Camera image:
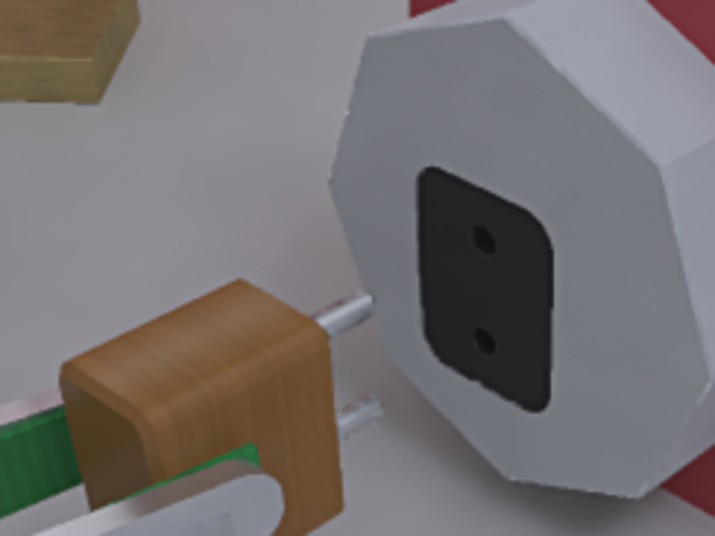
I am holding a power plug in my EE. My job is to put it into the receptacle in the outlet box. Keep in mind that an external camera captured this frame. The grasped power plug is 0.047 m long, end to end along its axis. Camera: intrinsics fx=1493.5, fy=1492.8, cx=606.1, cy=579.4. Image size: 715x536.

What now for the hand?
It's lined up and straight, so guide it straight in.
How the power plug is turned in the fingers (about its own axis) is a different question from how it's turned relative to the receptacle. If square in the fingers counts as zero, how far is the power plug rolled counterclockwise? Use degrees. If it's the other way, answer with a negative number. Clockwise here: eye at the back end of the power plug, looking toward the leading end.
-3
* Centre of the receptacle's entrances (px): (483, 293)
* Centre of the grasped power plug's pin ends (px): (372, 355)
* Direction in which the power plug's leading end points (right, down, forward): [0.65, -0.50, 0.58]
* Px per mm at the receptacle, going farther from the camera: 3.7
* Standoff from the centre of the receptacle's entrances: 24.7 mm
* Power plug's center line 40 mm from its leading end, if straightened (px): (158, 473)
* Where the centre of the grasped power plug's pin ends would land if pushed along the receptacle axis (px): (483, 293)
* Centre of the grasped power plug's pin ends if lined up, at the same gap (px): (371, 355)
